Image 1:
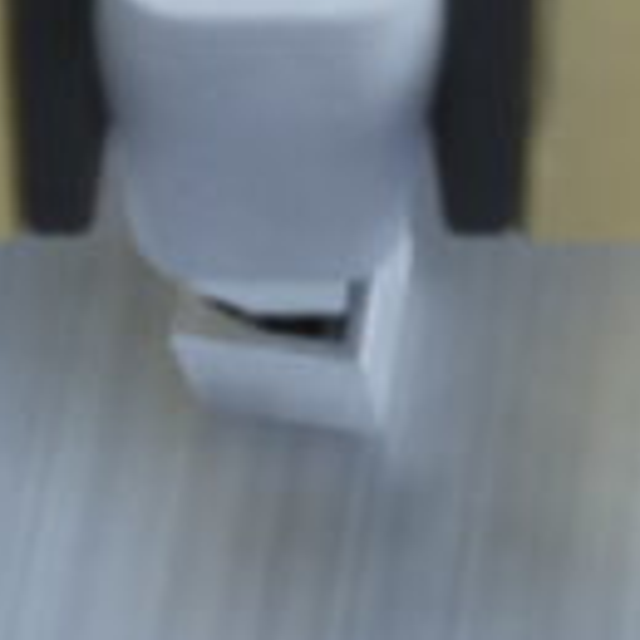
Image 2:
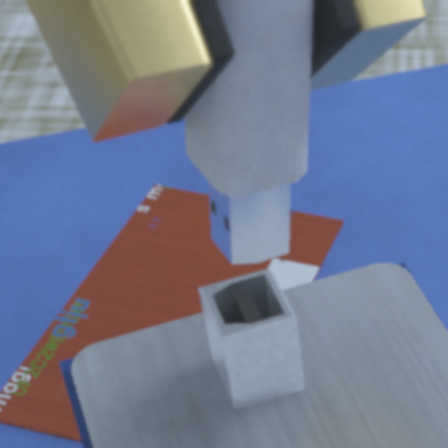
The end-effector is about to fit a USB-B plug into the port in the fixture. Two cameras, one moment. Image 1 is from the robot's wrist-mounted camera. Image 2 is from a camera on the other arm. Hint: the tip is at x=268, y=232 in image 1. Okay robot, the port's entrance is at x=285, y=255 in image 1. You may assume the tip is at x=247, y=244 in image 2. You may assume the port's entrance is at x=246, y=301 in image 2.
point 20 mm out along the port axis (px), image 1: x=241, y=120
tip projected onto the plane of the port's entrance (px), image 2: x=258, y=311
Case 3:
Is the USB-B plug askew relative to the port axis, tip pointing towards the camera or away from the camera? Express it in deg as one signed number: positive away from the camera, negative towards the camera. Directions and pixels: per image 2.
-0.8
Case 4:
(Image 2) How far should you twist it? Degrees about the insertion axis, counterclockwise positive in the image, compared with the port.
-10.1
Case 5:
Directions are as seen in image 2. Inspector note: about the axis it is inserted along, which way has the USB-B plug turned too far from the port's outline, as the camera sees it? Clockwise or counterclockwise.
counterclockwise
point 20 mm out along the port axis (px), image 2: x=227, y=181
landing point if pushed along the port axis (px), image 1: x=291, y=302
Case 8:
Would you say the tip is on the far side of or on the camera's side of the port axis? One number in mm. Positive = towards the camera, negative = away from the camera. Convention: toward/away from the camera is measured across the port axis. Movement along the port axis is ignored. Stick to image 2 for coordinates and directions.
2.3
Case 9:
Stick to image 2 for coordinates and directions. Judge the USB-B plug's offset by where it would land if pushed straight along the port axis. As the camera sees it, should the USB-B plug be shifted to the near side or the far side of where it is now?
the far side
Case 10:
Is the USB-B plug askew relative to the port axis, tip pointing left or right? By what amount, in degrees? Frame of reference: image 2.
left, 6.1°
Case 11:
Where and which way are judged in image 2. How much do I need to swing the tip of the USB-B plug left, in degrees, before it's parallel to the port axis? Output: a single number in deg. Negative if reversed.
-6.1
